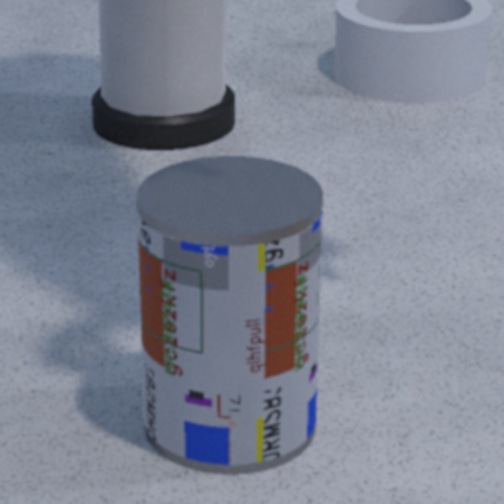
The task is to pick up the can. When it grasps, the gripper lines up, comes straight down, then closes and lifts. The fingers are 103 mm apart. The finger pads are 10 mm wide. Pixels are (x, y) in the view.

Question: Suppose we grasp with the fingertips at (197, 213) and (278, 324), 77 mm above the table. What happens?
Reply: It's held firmly, and lifts cleanly.
